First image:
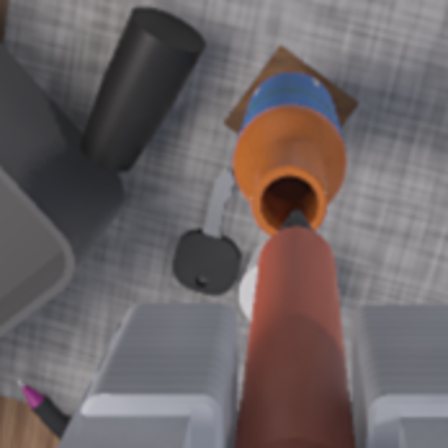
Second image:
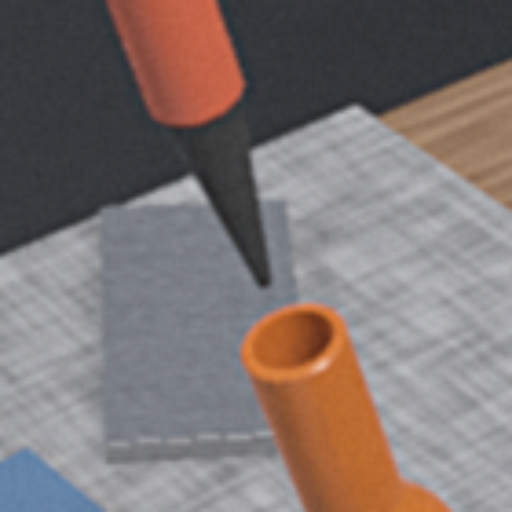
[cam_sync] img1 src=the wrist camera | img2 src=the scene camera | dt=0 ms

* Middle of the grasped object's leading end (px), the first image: (296, 216)
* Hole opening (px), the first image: (289, 204)
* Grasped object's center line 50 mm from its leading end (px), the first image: (296, 311)
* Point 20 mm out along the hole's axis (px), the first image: (288, 230)
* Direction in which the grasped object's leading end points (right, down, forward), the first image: [0.02, -0.18, 0.98]
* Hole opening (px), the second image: (293, 339)
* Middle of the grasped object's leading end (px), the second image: (265, 283)
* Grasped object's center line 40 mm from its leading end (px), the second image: (167, 15)
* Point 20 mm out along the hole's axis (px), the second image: (246, 219)
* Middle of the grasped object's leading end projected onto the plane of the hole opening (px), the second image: (285, 336)
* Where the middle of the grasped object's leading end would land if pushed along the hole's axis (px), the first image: (296, 205)
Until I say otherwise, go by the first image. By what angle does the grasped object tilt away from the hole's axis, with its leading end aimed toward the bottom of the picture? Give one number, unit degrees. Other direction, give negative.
-1
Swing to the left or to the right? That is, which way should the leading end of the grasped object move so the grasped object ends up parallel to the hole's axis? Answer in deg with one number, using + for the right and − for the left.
0
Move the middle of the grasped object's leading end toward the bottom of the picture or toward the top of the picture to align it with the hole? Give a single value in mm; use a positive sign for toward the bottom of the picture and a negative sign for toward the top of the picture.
-0.2
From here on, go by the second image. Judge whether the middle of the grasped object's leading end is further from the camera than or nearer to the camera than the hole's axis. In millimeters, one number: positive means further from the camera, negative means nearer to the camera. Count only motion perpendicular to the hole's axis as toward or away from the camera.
+1.2
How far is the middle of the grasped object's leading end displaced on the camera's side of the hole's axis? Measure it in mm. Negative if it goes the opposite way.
-1.2
